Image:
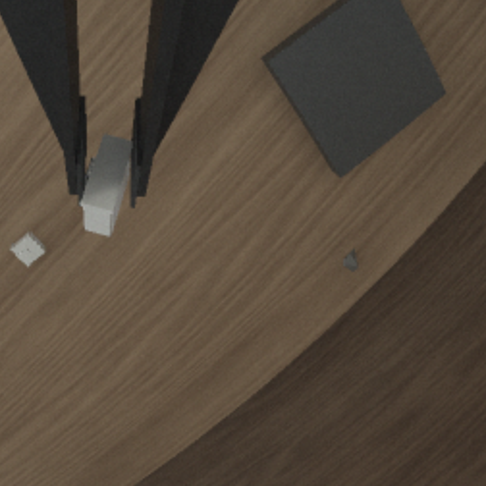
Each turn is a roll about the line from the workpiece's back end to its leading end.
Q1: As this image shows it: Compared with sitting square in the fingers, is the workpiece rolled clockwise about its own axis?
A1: yes
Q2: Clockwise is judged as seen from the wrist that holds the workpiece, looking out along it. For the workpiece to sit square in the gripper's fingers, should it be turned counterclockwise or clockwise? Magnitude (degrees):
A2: 14° counterclockwise
